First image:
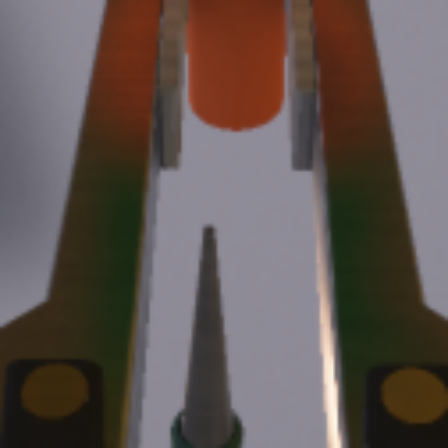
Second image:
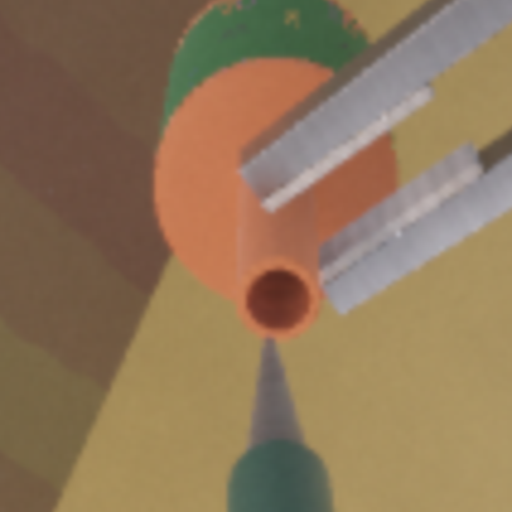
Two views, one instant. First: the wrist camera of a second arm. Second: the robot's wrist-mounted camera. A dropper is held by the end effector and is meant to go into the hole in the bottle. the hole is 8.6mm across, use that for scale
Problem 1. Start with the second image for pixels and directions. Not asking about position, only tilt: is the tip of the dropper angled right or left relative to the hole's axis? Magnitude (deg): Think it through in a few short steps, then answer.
Tip at [269, 341]
30 mm back along its center line: [276, 440]
If it were straight, that would be at [269, 449]
The difference has a component of 6.6 px right
At about 9.17 px/mm, that's 6.6 / 9.17 = 0.7 mm
Its back end leans asin(0.7 / 30) = 1° that way, so its tip points left
Answer: left, 1°
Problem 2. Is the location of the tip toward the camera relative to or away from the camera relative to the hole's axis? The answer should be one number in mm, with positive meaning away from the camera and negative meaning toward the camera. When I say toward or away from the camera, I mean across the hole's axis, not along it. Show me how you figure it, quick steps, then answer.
The second image: tip at [269, 341], hole at [278, 300]
The first image: tip at [209, 229], hole at [236, 100]
Let g be the gap along the axis, d the offset away from the second image's camera, and s the offset to the right in the second image
s ≈ -1.2 mm
In the second image it looks 4.9 mm out along the axis: 0.36 g + 0.93 d + 0.01 s = 4.9
In the first image it looks 17.0 mm out along the axis: 0.74 g - 0.38 d + 0.55 s = 17.0
Solving: g = 22.2 mm, d = -3.3 mm
Answer: -3.3
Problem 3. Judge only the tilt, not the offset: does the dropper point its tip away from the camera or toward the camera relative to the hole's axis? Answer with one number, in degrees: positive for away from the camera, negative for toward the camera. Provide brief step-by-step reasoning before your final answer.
If it were straight, the dropper would be seen about 22° from end-on
It's seen about 20° from end-on
Its back end leans 22 - 20 = 2° toward the camera, so its tip points away from the camera
Answer: 2
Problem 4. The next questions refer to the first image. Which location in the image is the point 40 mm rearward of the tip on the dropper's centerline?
[207, 421]
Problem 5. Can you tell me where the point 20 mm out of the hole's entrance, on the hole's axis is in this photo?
[235, 213]
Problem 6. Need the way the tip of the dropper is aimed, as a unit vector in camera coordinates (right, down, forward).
[0.01, -0.82, -0.58]
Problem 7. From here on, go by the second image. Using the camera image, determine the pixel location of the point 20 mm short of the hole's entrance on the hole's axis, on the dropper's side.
[279, 360]
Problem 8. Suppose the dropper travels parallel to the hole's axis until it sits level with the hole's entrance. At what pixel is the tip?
[269, 276]
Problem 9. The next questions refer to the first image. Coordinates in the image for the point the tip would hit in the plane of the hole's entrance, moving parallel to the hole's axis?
[207, 104]
